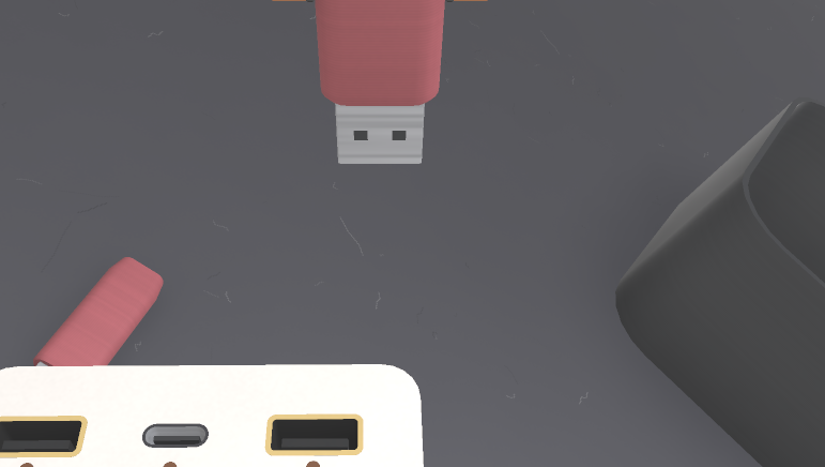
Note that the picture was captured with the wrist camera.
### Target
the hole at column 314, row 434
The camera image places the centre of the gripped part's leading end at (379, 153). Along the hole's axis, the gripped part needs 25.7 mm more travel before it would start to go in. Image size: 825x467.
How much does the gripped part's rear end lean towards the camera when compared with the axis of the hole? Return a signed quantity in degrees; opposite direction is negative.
0
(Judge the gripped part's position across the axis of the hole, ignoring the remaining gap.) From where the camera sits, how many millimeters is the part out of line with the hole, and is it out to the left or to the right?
11.4 mm, to the right
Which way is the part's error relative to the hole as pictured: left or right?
Right
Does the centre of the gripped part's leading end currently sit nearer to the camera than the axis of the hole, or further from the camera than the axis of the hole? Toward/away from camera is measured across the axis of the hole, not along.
Further
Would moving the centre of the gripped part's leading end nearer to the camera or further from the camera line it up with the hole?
Nearer
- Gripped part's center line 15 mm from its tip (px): (379, 71)
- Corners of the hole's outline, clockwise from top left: (272, 419), (357, 418), (357, 450), (270, 450)
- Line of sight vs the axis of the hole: 28°
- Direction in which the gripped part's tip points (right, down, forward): [0.00, 0.63, 0.77]
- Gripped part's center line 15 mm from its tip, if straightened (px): (379, 71)
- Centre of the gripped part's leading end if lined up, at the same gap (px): (302, 334)
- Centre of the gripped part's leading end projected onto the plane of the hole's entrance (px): (379, 264)
